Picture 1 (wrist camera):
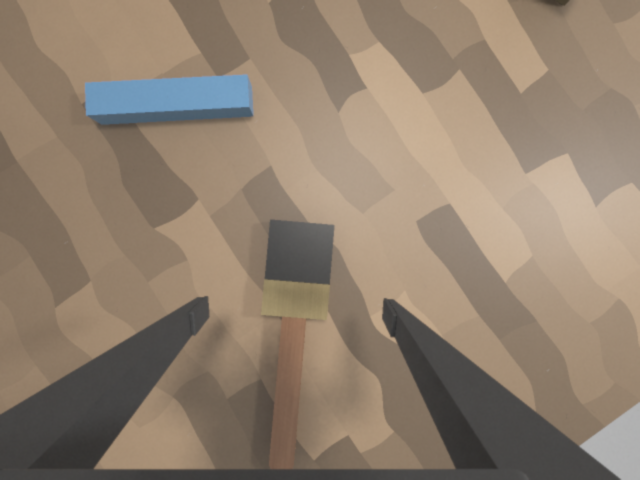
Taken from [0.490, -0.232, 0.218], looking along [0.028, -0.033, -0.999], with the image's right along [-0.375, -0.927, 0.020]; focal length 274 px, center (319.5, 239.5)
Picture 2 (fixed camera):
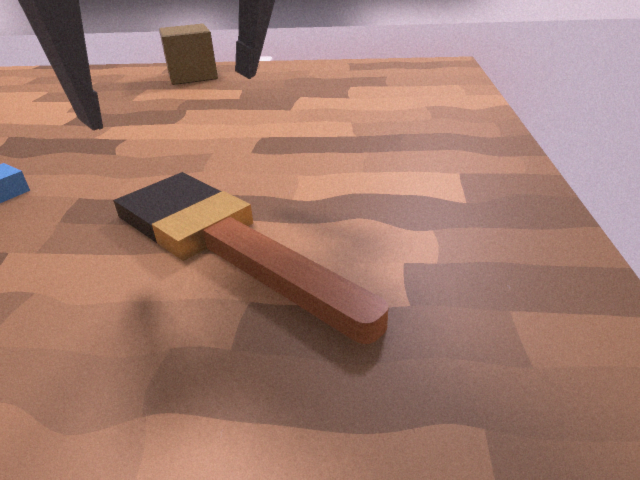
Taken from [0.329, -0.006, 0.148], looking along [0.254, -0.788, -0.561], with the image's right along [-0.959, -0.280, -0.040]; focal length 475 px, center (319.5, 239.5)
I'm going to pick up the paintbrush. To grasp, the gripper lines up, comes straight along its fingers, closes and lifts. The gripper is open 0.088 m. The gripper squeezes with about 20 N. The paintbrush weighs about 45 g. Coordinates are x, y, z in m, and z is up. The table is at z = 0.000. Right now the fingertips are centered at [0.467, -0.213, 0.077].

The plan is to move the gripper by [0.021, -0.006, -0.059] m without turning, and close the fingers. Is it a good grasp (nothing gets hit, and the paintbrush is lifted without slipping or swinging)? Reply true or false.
false
